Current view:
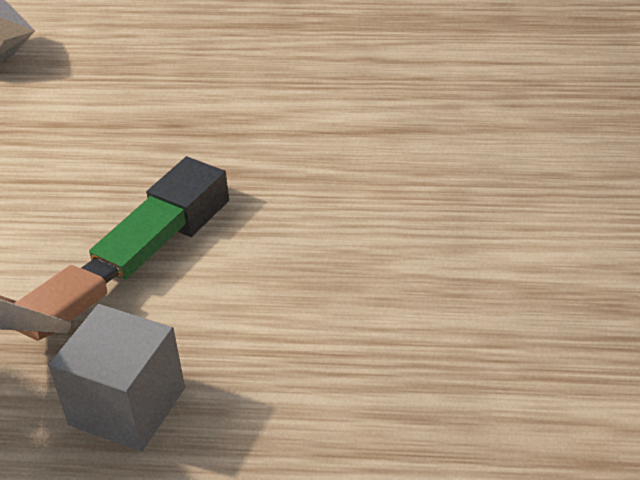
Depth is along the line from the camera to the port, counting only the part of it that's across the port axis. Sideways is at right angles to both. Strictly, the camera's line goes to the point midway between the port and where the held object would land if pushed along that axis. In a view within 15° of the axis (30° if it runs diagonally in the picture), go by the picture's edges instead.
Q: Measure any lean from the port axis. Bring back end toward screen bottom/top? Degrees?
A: Toward screen bottom, 6°
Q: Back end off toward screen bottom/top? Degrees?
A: Toward screen top, 6°
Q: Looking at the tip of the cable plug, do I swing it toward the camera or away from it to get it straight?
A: Toward
